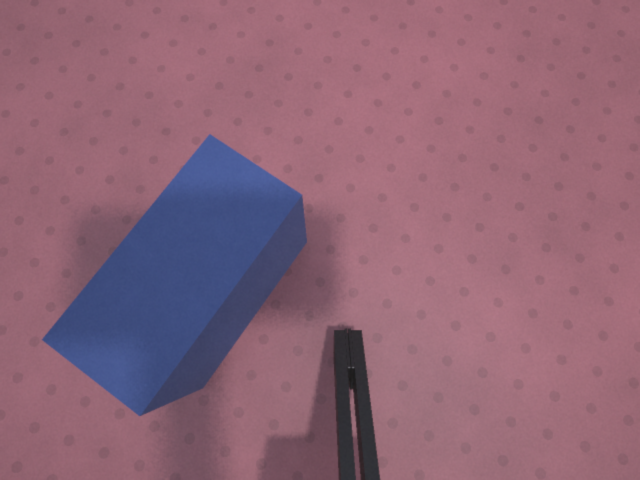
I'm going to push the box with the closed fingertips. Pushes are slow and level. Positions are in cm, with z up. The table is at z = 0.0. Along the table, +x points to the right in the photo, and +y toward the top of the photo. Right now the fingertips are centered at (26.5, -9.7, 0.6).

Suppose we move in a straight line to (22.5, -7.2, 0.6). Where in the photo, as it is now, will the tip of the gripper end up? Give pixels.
(230, 263)

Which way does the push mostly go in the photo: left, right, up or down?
left

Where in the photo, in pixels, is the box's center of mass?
(206, 279)

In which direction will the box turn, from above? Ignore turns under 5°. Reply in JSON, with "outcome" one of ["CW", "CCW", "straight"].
{"outcome": "CCW"}

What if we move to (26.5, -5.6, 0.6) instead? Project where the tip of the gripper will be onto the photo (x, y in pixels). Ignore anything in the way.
(345, 220)

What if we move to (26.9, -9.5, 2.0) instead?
(364, 332)
